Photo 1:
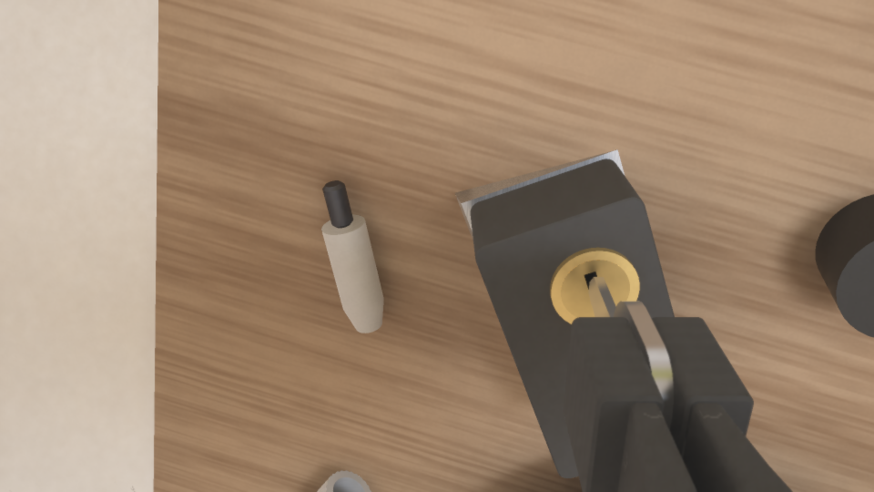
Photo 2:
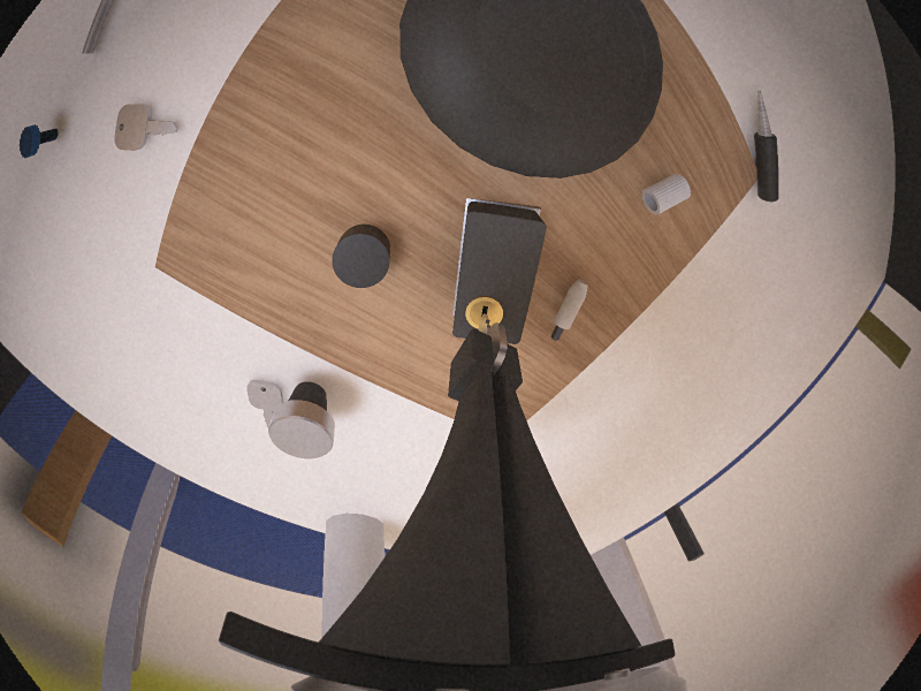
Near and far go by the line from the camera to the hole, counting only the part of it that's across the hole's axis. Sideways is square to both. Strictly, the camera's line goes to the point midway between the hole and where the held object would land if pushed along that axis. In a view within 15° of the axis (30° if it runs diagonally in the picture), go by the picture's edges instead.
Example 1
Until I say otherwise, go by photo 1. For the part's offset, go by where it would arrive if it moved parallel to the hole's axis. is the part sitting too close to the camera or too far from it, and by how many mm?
too close to the camera, 1.0 mm
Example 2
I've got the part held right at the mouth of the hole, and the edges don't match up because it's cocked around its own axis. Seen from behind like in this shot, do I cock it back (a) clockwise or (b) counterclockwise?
b
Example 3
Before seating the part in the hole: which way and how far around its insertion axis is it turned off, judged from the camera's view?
clockwise 20.3°
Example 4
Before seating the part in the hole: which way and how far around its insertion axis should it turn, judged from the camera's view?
counterclockwise 20.3°
